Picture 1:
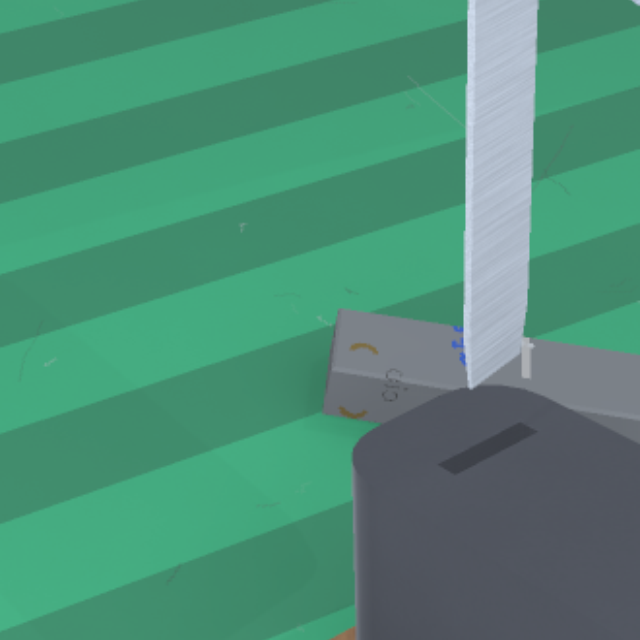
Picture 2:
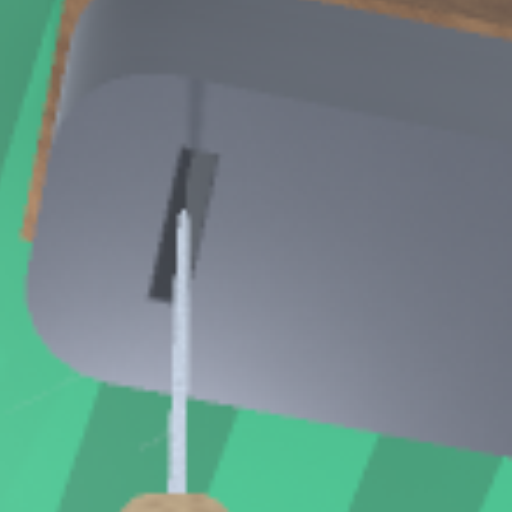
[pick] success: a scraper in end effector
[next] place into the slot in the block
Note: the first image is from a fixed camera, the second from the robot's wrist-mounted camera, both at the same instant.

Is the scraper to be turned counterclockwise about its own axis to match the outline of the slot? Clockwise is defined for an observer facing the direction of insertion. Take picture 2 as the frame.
no

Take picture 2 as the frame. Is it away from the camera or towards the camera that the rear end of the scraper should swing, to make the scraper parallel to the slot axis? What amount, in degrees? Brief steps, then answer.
Tip at (183, 268)
30 mm back along its center line: (179, 411)
If it were straight, that would be at (179, 411)
The difference has a component of 0.0 px towards the camera
At about 10.68 px/mm, that's 0.0 / 10.68 = 0.0 mm
Its rear end leans asin(0.0 / 30) = 0° that way
Answer: 0°

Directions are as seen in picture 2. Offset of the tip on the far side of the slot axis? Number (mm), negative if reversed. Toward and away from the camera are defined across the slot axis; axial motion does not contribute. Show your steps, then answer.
Picture 2: tip at (183, 268), slot at (183, 228)
Picture 1: tip at (494, 370), slot at (488, 446)
Let g be the gap along the axis, d the offset away from picture 2's camera, and s the offset to the right in picture 2
s ≈ 0.2 mm
In picture 2 it looks 3.8 mm out along the axis: 0.38 g + 0.93 d = 3.8
In picture 1 it looks 10.7 mm out along the axis: 0.83 g - 0.46 d - 0.3 s = 10.7
Solving: g = 12.4 mm, d = -1.0 mm
Answer: -1.0
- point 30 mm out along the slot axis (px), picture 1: (492, 260)
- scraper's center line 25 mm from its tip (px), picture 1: (498, 209)
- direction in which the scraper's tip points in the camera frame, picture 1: [0.12, 0.86, 0.50]
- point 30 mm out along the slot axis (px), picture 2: (179, 356)
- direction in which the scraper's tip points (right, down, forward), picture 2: [0.00, -0.45, 0.89]
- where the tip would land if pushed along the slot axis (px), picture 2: (184, 219)
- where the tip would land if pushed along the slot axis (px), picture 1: (493, 444)
